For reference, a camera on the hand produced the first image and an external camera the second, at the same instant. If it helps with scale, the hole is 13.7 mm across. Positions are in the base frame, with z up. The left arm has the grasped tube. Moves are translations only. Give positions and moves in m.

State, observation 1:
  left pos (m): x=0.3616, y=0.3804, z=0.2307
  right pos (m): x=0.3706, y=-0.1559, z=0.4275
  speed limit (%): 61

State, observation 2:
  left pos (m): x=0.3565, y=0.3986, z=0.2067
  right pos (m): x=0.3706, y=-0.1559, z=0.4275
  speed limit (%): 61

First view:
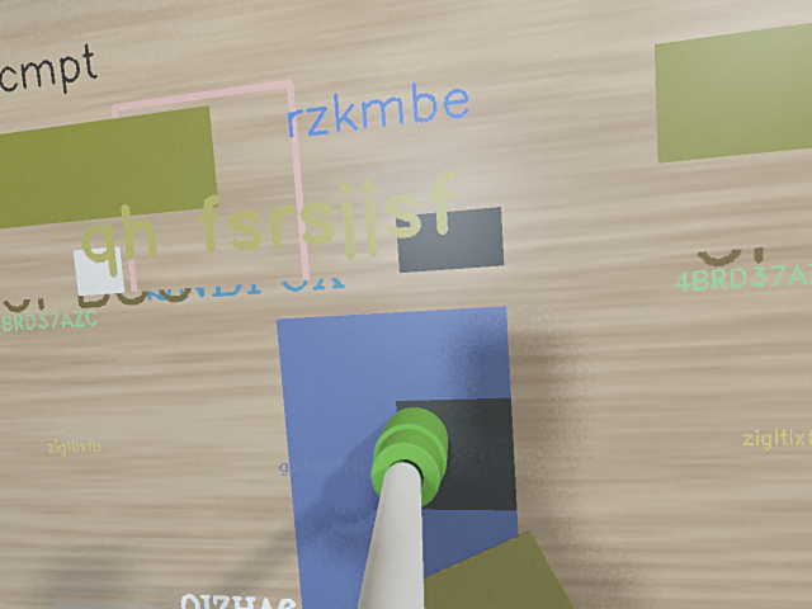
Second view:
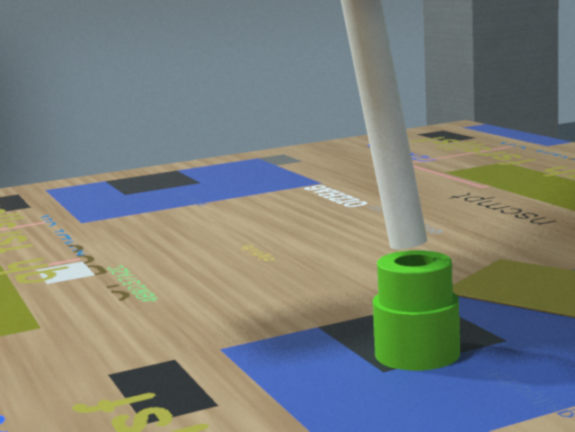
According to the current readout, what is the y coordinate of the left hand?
0.3986
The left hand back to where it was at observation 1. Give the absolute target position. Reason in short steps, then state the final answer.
Now at x=0.3565, y=0.3986, z=0.2067
Move by x=0.0051, y=-0.0182, z=0.0240
x: 0.3565 + 0.0051 = 0.3616
y: 0.3986 - 0.0182 = 0.3804
z: 0.2067 + 0.0240 = 0.2307
Answer: x=0.3616, y=0.3804, z=0.2307
